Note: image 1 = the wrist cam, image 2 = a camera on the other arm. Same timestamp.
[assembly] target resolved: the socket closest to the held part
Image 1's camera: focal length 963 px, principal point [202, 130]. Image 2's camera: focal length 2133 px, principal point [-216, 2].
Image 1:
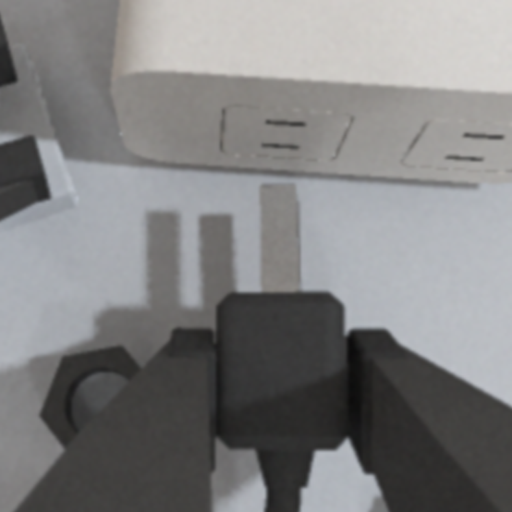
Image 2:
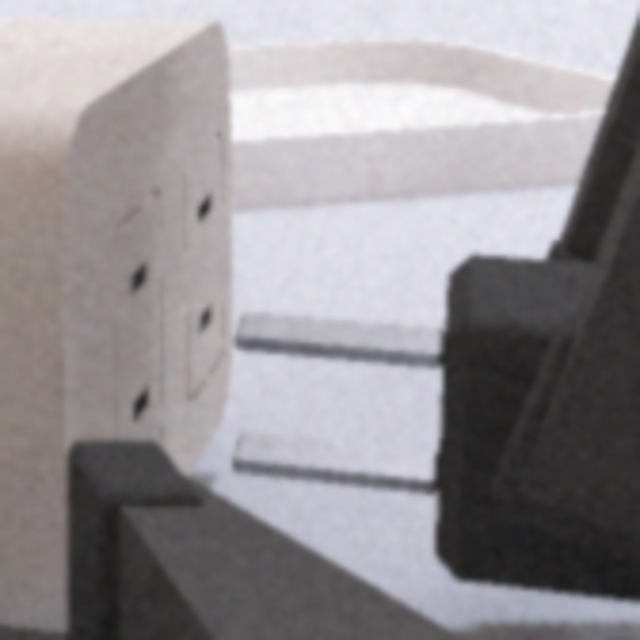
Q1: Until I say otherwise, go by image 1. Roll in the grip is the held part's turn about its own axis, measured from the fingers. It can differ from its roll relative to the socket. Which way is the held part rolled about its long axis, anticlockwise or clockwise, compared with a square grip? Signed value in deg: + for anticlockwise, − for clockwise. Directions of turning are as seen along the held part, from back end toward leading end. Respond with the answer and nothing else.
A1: 8
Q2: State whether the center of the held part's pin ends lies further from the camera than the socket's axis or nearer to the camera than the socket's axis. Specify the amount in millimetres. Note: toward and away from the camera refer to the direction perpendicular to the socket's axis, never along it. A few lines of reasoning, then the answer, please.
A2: Image 1: leading end at [280, 192], socket at [282, 135]
Image 2: leading end at [236, 391], socket at [139, 341]
Let g be the gap along the axis, d the offset away from image 1's camera, and s the offset to the right in image 1
s ≈ 0.0 mm
In image 1 it looks 10.3 mm out along the axis: 0.95 g + 0.32 d = 10.3
In image 2 it looks 4.1 mm across the axis (down is positive): 0.94 d - 0.33 s = 4.1
Solving: g = 9.4 mm, d = 4.4 mm
Final answer: 4.4 mm further
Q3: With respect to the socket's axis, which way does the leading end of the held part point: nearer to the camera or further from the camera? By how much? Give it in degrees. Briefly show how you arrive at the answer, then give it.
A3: If it were straight, the held part would be seen about 75° from end-on
It's seen about 77° from end-on
Its back end leans 77 - 75 = 2° further from the camera, so its leading end points nearer to the camera
Final answer: 2° nearer
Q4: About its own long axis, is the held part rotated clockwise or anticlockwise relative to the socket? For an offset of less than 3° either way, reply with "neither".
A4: Anticlockwise
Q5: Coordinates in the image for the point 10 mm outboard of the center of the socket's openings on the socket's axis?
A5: [280, 189]
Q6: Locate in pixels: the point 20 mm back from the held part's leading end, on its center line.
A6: [282, 305]
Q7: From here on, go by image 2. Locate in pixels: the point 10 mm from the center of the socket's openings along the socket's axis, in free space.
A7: [242, 349]
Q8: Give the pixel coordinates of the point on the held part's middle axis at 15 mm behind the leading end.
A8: [397, 407]
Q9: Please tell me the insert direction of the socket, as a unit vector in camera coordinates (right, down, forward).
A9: [-0.93, -0.01, 0.37]
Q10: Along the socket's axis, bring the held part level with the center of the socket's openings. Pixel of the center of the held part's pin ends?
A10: [140, 383]
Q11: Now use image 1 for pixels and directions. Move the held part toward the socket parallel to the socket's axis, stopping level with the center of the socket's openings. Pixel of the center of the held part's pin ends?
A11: [282, 142]
